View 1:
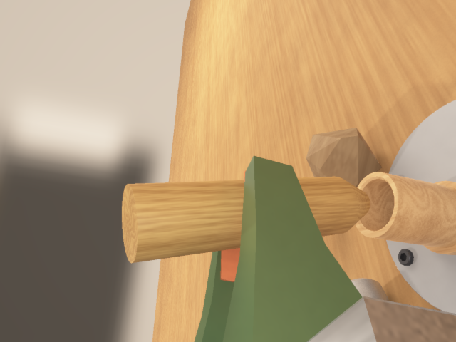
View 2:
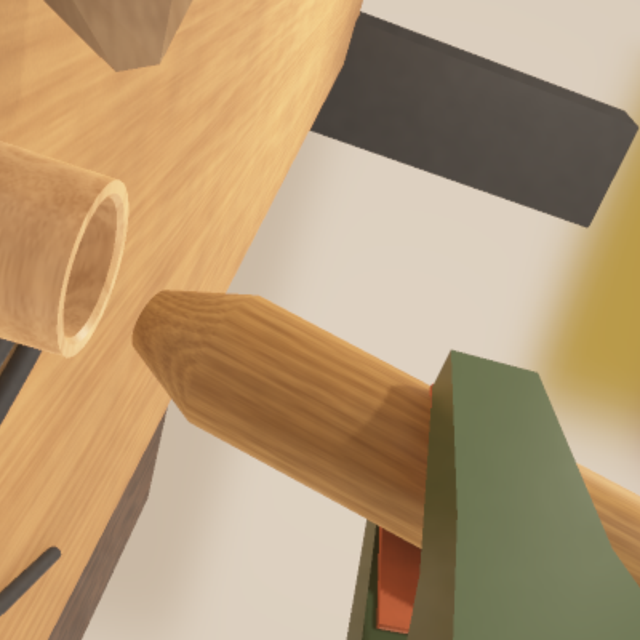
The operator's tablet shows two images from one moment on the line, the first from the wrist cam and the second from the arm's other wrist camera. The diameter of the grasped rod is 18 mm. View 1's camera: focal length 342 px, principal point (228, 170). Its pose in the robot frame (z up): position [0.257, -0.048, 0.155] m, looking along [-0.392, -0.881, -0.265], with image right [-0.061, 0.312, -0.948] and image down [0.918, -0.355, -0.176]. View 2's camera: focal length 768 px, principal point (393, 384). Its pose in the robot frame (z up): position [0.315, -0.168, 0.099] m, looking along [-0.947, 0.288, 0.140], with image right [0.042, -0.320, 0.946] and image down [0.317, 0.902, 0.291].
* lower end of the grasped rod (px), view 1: (359, 202)
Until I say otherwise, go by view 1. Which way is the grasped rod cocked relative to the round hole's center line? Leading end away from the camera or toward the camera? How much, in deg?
12° away
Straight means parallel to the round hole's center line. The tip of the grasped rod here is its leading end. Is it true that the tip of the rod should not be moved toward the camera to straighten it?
No
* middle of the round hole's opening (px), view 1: (373, 204)
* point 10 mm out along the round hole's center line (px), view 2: (174, 294)
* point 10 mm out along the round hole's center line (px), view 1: (348, 199)
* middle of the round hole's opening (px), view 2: (95, 269)
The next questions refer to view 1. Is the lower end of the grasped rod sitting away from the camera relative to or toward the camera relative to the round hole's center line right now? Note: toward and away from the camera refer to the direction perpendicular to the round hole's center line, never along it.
toward
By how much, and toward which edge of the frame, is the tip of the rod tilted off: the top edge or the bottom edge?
11° toward the top edge
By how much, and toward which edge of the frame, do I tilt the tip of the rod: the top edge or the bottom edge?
11° toward the bottom edge
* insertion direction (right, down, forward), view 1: [0.95, 0.18, 0.26]
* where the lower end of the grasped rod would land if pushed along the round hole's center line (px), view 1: (380, 206)
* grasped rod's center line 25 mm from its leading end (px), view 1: (299, 208)
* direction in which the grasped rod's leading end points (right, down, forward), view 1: [0.89, -0.02, 0.46]
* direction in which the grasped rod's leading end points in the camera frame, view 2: [-0.88, -0.47, 0.07]
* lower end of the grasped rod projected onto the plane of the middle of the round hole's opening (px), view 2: (84, 299)
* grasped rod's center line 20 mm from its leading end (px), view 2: (291, 394)
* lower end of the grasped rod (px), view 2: (152, 319)
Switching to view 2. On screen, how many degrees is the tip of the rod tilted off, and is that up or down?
11°, up
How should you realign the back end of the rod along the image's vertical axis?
Tilt it up
